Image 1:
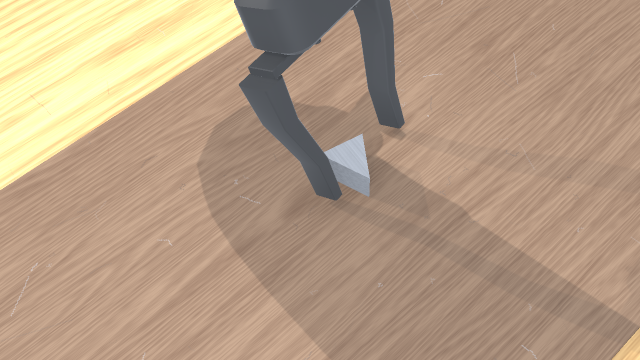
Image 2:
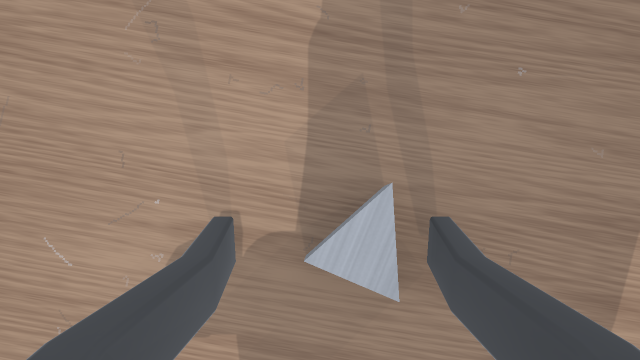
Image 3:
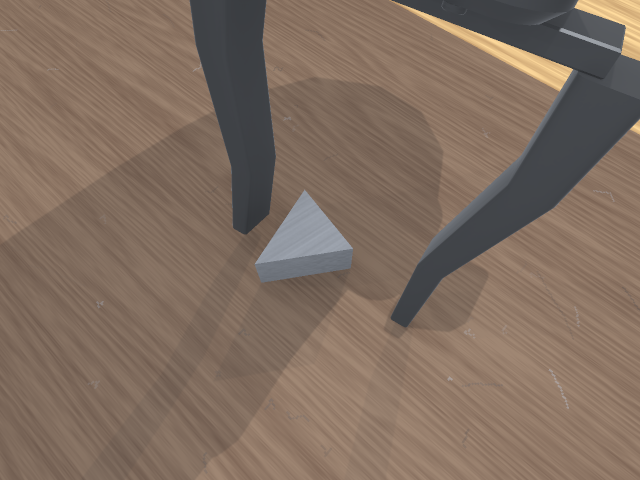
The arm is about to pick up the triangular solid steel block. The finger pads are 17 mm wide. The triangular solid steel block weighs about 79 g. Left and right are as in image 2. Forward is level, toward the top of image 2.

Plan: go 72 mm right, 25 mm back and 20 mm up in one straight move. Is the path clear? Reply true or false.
false
